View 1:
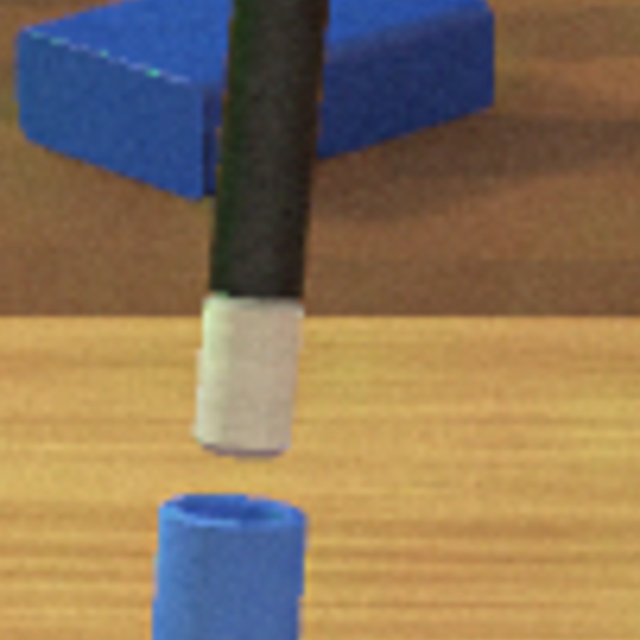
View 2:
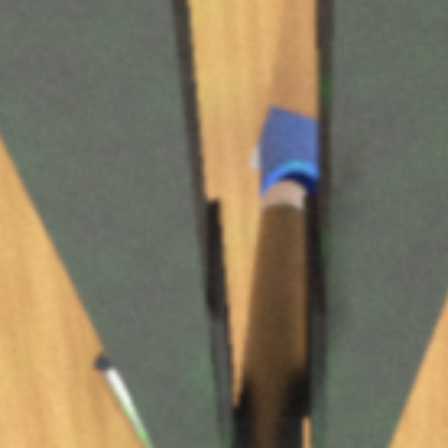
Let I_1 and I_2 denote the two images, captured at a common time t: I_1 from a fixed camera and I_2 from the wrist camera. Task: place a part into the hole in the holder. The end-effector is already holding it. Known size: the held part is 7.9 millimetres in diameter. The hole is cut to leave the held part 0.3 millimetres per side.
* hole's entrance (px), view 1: (234, 508)
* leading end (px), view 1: (241, 452)
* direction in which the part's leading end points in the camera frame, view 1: [-0.07, 0.99, 0.12]
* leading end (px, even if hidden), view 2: (284, 203)
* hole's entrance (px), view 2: (296, 196)
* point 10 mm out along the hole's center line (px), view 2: (298, 213)
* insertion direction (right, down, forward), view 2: [0.00, -0.50, 0.87]
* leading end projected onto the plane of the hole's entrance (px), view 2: (284, 196)
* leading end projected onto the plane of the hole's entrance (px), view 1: (237, 503)
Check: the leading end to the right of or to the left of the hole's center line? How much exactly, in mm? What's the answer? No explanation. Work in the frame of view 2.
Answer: left, 2.0 mm
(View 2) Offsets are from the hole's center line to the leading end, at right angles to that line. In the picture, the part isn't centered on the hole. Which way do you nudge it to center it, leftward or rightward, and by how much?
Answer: Rightward, 2.0 mm
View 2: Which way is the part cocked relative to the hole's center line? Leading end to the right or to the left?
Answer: right
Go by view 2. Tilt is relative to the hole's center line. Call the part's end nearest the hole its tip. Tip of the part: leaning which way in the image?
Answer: Right
